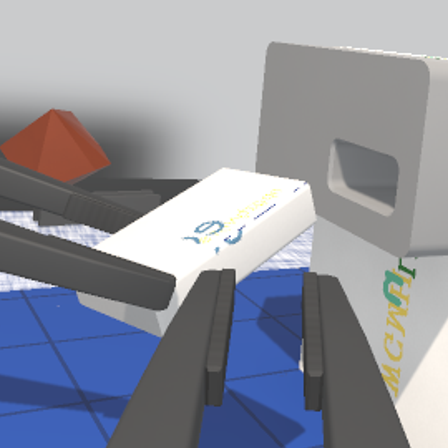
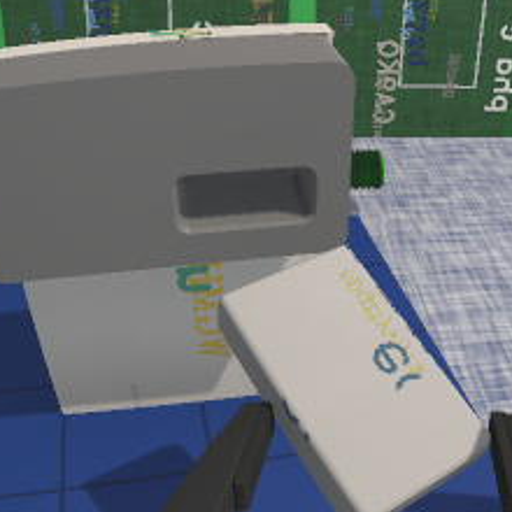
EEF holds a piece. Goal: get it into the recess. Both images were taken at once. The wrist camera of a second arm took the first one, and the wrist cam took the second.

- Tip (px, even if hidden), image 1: (268, 193)
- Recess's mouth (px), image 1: (360, 175)
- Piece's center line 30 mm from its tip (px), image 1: (182, 252)
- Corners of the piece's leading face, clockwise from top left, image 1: (224, 168), (309, 183), (316, 220), (232, 202)
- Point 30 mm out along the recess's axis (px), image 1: (260, 174)
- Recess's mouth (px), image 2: (245, 200)
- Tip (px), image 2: (281, 283)
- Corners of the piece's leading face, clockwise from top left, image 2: (220, 295), (343, 244), (335, 272), (218, 323)
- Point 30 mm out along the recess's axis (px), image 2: (260, 271)
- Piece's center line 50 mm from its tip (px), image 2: (426, 490)
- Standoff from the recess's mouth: 29.4 mm
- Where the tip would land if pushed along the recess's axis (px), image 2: (264, 213)
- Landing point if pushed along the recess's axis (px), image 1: (367, 192)
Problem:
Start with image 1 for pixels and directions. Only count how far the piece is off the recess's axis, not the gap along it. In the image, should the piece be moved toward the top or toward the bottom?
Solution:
Top
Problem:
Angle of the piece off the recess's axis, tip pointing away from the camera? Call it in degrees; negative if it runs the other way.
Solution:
+19
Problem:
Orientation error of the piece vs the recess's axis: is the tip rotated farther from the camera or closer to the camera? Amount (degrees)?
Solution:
Farther, 19°
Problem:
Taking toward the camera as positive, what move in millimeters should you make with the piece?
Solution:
-3.4 mm
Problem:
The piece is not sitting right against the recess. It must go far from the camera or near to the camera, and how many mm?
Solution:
Far from the camera, by 3.4 mm.
